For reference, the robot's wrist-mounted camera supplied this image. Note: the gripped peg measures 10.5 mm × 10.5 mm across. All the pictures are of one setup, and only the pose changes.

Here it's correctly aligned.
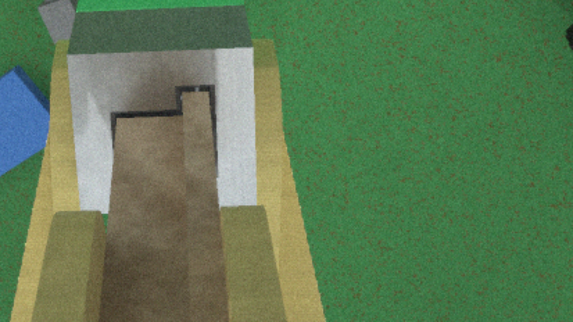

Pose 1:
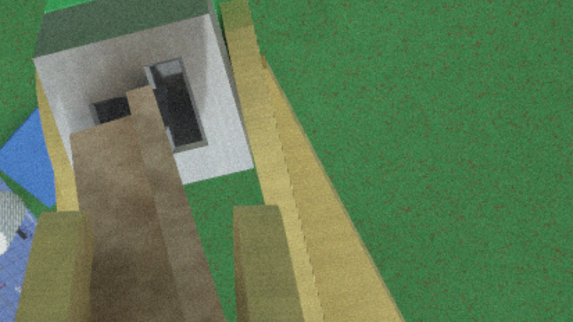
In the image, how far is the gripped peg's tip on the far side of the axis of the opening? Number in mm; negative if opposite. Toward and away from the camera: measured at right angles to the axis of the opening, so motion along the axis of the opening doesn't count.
1.8
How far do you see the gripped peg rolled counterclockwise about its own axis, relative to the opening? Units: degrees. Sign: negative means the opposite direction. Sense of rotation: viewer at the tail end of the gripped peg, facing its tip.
-1
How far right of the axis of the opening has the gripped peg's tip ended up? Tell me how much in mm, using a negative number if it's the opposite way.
-2.9

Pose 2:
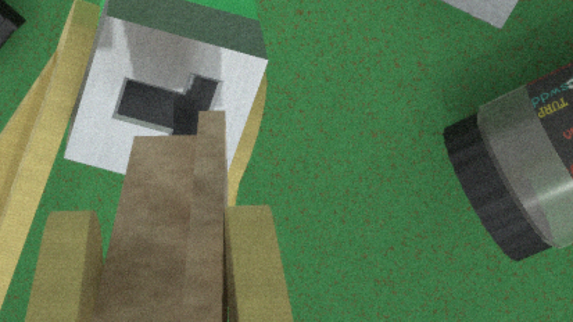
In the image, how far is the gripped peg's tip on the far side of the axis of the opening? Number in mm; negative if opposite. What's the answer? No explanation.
-0.6
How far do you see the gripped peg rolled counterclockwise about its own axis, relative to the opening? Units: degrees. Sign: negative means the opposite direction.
19
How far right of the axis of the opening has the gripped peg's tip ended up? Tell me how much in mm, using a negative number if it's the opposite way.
1.9

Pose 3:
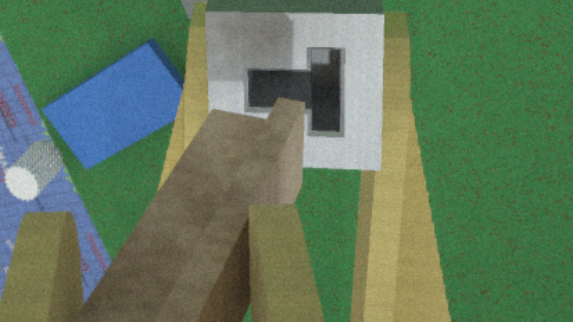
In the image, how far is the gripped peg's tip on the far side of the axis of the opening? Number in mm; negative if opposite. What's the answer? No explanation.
0.5
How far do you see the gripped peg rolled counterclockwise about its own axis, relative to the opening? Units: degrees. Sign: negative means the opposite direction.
-2
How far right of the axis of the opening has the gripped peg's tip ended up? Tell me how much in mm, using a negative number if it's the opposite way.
-3.8
